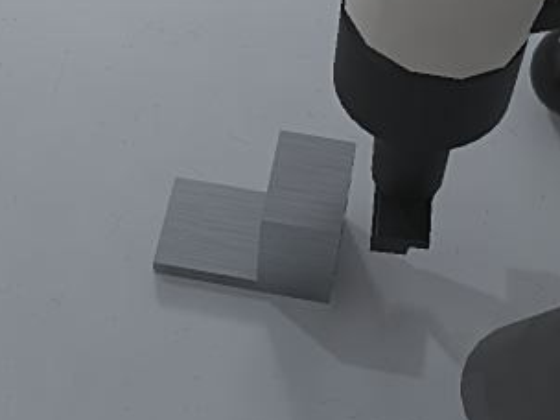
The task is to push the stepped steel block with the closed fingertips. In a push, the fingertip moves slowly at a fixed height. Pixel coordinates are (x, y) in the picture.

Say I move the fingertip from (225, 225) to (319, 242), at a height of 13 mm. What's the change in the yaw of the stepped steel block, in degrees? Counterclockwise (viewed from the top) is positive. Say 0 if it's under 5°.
0
